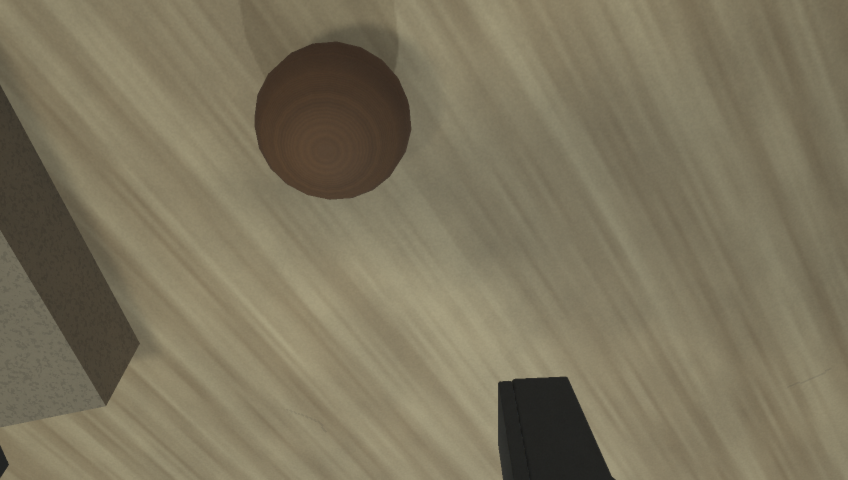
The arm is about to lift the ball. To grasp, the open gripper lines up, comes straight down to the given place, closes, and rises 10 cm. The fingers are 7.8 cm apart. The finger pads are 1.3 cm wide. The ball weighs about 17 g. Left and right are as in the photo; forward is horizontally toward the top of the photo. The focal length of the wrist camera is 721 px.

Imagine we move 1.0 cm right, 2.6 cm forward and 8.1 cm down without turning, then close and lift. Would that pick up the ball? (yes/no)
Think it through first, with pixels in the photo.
Open fingertips: (178, 102) and (508, 86)
Their height above the table: 2.3 cm
Way in: clear.
The fingers overlap it by 1.5 cm from their tips.
Width at the pads: 3.6 cm
Once gripped, the pads press on it about 10° from head-on.
Weight: about 17 g
Center of mass: (333, 122), 0.8 cm horizontally from the middle of where it's gripped
The pads can hold that.
Answer: yes

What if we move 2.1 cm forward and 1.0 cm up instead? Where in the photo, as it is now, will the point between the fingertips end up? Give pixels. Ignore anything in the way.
(211, 356)

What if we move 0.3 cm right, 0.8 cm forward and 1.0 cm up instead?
(245, 434)

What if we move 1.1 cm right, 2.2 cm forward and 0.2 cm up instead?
(305, 309)

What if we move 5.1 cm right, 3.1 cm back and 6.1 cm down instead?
(515, 342)

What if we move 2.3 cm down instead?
(271, 334)
